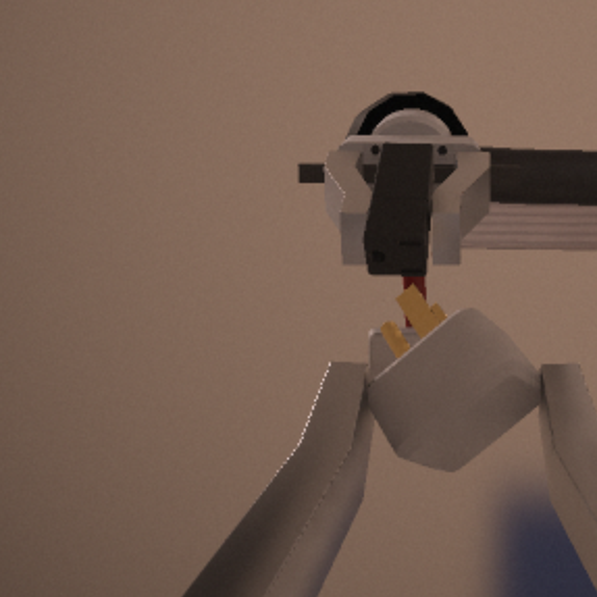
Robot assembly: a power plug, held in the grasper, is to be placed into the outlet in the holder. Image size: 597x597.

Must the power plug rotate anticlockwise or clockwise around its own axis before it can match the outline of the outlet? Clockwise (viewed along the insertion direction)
clockwise
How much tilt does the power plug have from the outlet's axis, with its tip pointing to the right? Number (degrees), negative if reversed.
-29
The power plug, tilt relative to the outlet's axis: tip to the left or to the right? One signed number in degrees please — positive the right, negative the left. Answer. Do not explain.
-29
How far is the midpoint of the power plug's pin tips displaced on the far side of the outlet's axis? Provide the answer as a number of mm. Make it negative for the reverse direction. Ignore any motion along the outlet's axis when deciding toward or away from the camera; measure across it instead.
-13.1
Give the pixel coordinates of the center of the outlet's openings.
[395, 257]
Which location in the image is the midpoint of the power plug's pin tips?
[403, 312]
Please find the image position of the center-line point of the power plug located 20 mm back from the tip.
[437, 365]
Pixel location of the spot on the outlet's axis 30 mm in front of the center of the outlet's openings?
[386, 328]
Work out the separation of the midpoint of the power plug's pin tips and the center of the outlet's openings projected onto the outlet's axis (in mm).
34.3
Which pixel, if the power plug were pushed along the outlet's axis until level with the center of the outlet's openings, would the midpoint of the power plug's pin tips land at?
[411, 229]
